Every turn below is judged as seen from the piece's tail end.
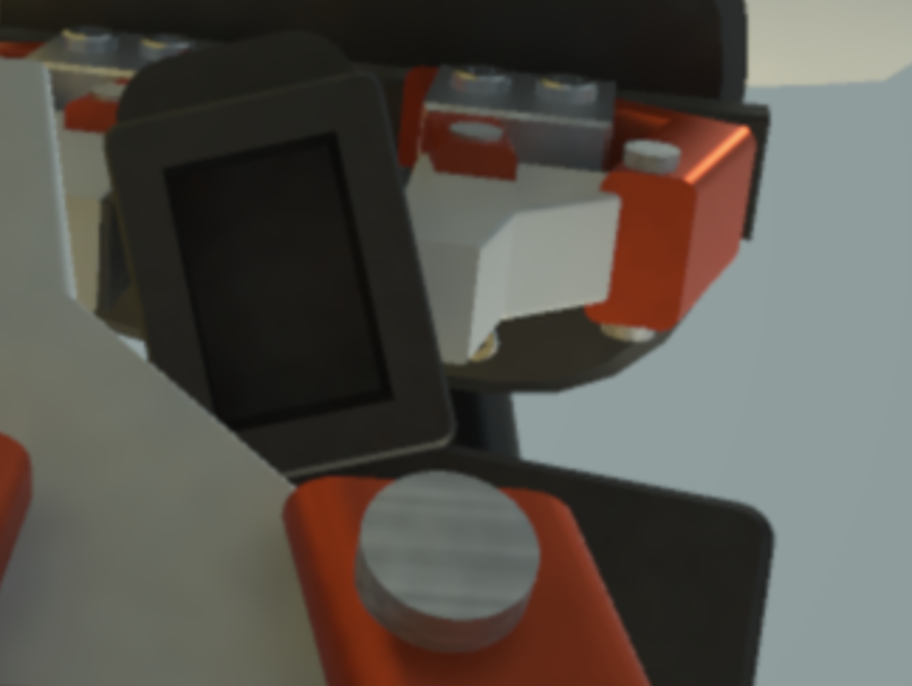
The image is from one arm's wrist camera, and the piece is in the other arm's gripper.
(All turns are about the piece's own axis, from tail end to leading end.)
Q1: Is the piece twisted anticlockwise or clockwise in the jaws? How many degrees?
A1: clockwise, 20°

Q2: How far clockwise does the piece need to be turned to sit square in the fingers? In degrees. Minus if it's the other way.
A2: -20
